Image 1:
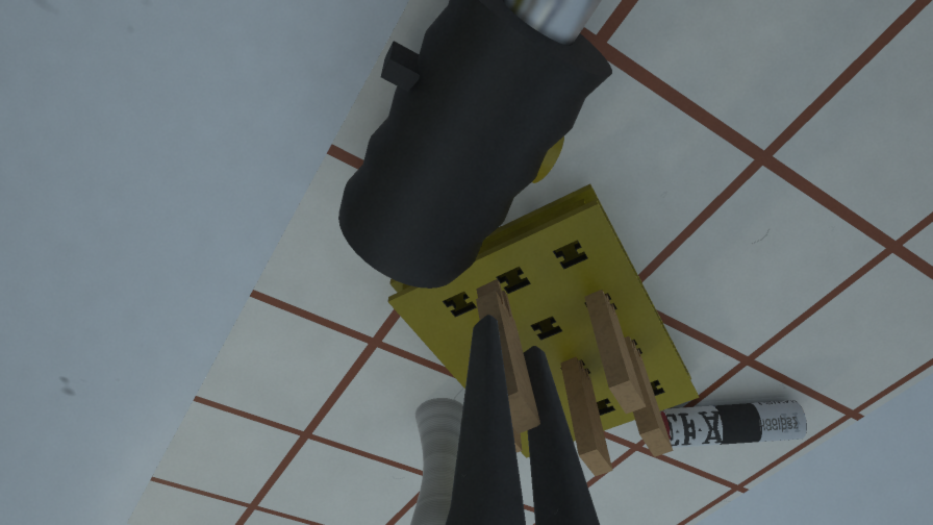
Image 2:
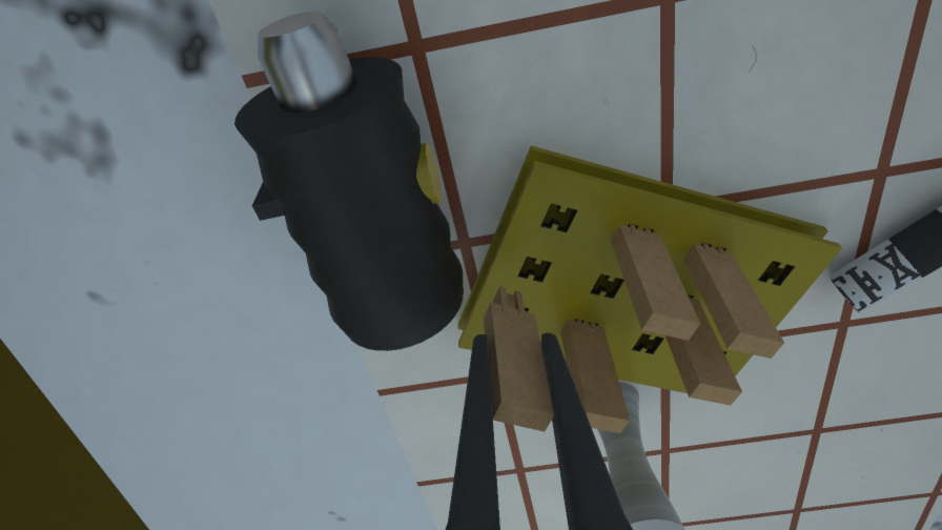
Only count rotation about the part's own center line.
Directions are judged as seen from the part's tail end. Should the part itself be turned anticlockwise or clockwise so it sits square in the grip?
Anticlockwise
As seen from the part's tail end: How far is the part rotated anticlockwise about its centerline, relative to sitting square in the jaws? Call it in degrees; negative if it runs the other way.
-20
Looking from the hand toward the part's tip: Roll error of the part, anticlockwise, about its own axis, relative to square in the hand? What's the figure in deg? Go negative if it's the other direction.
-20
